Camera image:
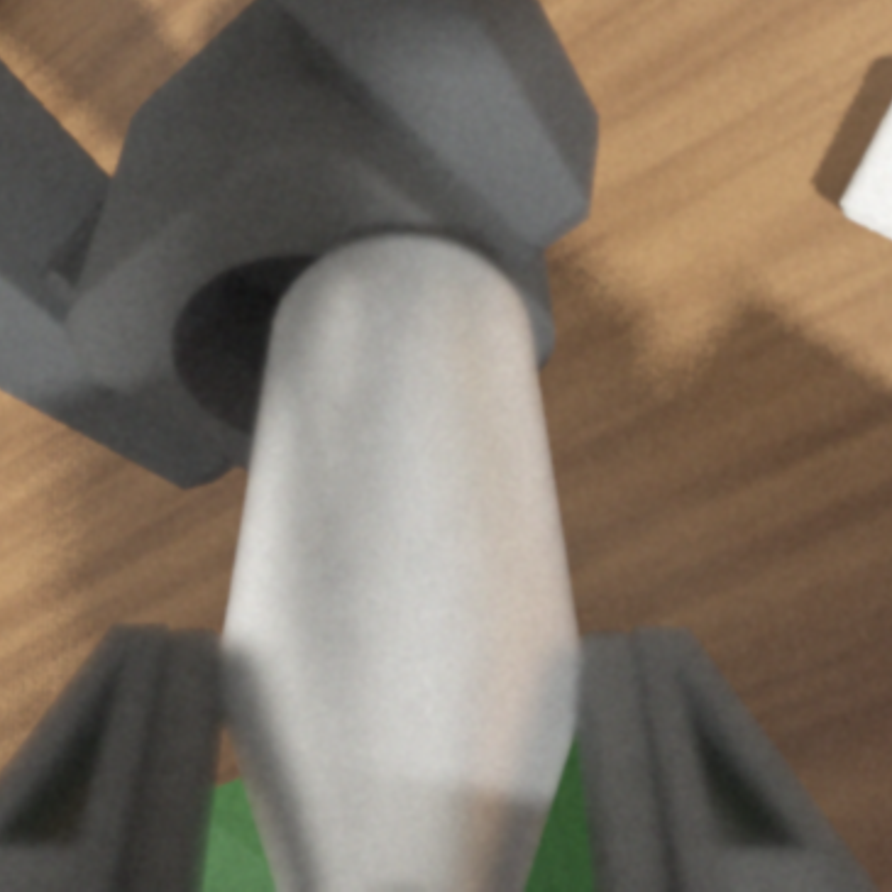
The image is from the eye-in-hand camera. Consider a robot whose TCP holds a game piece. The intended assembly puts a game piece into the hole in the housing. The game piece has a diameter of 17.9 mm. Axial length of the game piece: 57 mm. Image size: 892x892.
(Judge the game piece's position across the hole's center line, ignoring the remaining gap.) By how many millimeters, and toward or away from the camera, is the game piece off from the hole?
6 mm toward the camera.
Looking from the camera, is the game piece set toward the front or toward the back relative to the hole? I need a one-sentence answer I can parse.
It is set toward the front.
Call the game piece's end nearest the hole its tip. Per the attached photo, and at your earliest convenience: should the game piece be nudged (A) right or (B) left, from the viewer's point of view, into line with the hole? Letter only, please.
B
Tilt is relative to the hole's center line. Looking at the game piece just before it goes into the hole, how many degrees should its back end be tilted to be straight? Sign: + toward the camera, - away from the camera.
-10°
